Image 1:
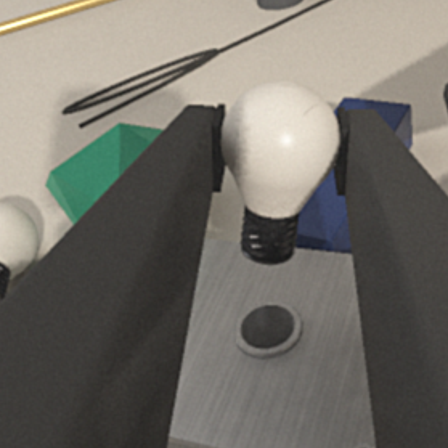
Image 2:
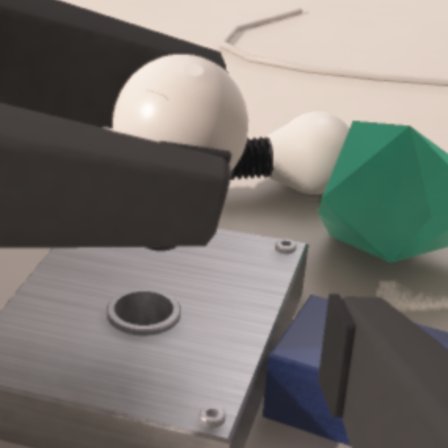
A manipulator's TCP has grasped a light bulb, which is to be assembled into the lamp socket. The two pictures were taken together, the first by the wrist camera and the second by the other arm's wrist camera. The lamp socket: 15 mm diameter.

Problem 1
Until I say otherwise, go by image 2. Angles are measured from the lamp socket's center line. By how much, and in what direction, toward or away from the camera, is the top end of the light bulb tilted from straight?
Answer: 15° toward the camera

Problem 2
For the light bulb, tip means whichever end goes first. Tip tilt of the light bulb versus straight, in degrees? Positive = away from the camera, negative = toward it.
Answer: +15°

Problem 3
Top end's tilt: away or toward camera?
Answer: toward

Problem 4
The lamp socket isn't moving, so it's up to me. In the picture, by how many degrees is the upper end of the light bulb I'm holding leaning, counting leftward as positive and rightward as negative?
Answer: -9°

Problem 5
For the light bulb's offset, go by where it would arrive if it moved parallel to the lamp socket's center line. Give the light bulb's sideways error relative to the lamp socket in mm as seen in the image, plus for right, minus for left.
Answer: +3.0 mm

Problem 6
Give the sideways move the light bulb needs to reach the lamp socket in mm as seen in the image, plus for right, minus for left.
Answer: -3.0 mm

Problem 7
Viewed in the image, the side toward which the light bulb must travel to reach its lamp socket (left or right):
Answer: Left

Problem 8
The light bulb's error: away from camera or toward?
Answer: Toward the camera.

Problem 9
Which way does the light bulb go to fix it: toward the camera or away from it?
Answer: Away from the camera, 4.0 mm.
